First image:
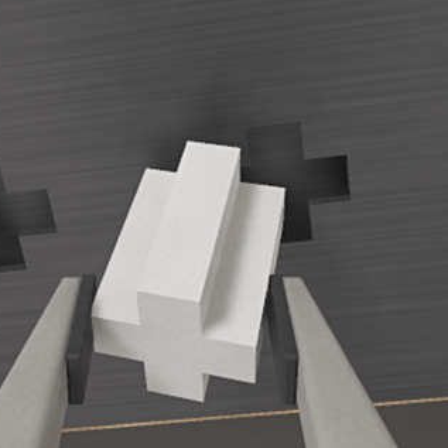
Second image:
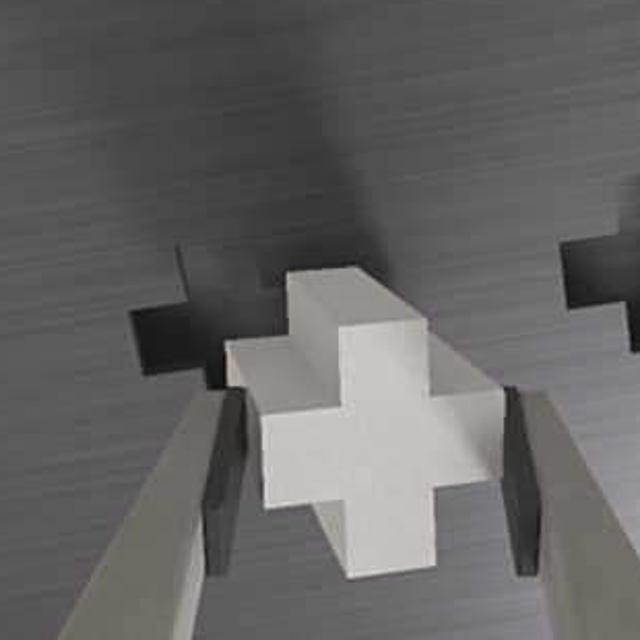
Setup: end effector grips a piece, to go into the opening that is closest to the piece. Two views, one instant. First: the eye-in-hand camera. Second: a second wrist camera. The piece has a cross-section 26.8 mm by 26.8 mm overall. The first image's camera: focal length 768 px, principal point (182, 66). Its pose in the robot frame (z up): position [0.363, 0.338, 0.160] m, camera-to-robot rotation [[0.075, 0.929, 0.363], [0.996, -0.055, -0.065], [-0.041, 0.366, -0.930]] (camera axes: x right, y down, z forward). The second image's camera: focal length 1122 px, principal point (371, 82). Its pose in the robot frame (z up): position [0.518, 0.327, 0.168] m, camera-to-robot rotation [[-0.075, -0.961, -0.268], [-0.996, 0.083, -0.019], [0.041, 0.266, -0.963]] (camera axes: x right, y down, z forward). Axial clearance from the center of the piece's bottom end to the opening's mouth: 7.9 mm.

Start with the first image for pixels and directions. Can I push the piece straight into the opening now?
Not yet. Tilt the piece's back end 13° right and 14° toward the camera, pivoting on its leading end. Roll it 9° counterclockwise, as seen from its back end. Move the piece 13.1 mm right and 3.2 mm away from the camera. Then guide it straight in.
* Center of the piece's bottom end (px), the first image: (214, 196)
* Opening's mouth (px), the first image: (280, 185)
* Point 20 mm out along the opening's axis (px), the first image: (289, 242)
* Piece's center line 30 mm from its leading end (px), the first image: (177, 327)
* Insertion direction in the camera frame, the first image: [0.04, -0.37, 0.93]
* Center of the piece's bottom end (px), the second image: (325, 367)
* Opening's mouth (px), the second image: (231, 329)
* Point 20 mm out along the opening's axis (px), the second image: (218, 405)
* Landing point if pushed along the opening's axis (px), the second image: (325, 339)
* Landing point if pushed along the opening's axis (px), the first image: (214, 176)
